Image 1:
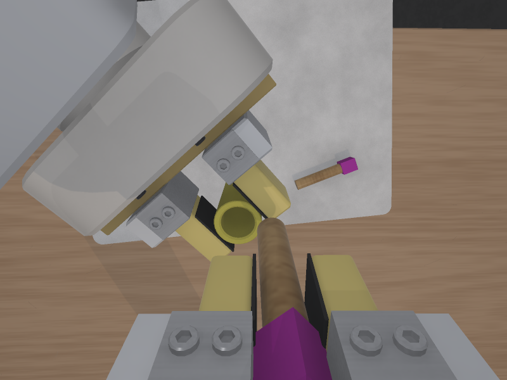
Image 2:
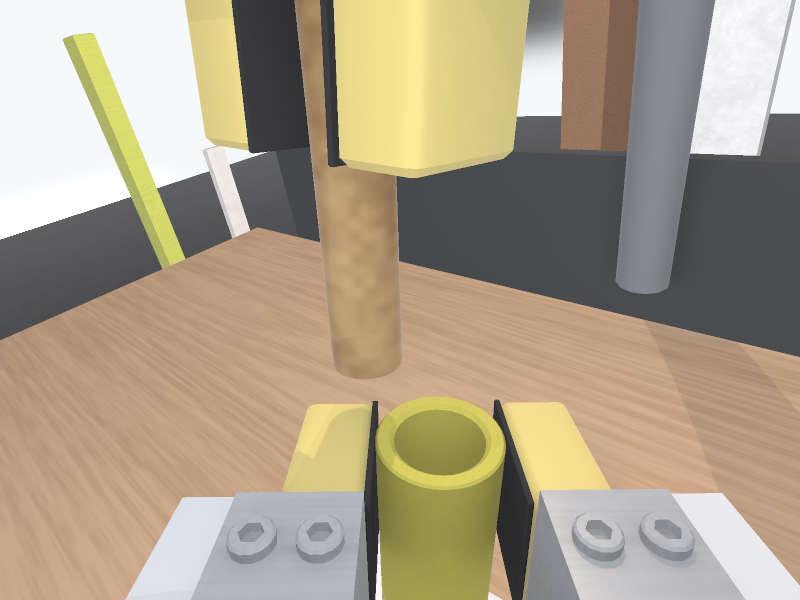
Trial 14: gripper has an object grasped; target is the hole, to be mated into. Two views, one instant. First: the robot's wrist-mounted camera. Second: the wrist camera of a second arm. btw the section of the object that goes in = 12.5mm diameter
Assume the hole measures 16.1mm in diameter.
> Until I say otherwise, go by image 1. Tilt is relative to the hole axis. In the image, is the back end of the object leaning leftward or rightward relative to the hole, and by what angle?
Rightward, 2°
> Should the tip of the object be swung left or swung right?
It should be swung right.
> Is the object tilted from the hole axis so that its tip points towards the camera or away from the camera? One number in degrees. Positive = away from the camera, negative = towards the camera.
0
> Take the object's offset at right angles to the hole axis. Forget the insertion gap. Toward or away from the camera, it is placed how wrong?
Too much toward the camera
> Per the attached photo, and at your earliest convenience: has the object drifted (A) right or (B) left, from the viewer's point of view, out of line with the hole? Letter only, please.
A
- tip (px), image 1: (271, 230)
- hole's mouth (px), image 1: (237, 223)
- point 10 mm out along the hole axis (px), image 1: (236, 233)
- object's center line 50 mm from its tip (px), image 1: (284, 315)
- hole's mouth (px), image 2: (439, 436)
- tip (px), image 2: (367, 359)
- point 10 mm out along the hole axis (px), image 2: (441, 389)
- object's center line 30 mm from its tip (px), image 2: (356, 194)
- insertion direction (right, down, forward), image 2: [0.01, 0.89, 0.45]
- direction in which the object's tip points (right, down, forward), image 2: [0.03, 0.90, 0.43]
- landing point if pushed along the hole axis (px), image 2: (370, 404)
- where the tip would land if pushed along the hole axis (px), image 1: (270, 220)
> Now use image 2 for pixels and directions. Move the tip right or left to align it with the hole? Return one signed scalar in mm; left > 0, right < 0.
-12.7
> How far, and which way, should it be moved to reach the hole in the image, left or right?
12.7 mm right
